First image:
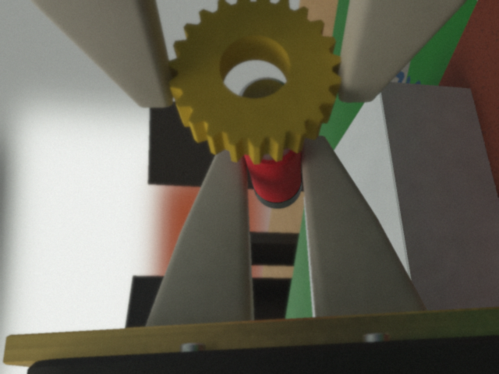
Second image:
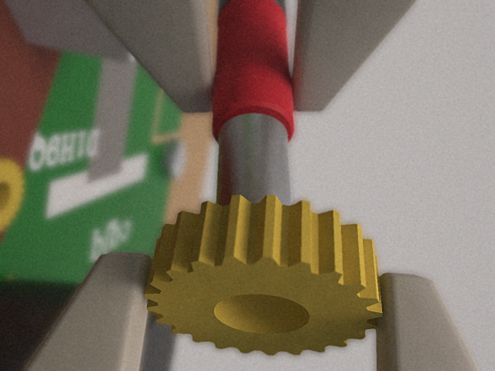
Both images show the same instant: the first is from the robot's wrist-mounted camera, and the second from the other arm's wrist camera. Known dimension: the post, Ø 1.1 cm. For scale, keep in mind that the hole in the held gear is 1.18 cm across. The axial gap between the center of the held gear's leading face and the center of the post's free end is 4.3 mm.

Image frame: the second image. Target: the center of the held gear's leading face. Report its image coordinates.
(265, 259)

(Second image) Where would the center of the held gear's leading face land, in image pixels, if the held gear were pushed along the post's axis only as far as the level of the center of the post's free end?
(264, 232)

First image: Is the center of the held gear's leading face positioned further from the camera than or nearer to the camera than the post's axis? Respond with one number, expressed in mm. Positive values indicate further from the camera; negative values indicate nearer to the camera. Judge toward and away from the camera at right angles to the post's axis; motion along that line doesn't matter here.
0.3

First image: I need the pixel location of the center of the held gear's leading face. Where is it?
(255, 89)

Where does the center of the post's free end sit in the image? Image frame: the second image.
(253, 231)

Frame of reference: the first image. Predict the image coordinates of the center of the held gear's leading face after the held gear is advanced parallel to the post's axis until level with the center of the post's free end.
(257, 100)

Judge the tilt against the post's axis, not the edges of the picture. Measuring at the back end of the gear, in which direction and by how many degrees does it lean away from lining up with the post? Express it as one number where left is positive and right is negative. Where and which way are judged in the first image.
-4°

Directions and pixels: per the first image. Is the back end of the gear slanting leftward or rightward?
It slants rightward.

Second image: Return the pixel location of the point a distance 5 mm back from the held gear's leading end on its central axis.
(262, 294)

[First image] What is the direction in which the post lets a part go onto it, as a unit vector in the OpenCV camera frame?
[0.10, 0.30, 0.95]

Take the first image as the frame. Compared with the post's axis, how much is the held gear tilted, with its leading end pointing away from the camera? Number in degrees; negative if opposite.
1

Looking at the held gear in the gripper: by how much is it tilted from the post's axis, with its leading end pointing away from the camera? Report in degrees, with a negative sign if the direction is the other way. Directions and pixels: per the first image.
1

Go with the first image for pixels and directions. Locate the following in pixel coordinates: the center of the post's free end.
(264, 100)

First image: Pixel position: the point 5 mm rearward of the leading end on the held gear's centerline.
(254, 75)

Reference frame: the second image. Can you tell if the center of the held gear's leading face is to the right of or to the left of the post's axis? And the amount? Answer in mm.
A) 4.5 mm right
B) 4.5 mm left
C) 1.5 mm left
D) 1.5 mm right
D

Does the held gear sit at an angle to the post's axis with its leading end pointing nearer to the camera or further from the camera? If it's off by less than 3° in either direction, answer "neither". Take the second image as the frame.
neither
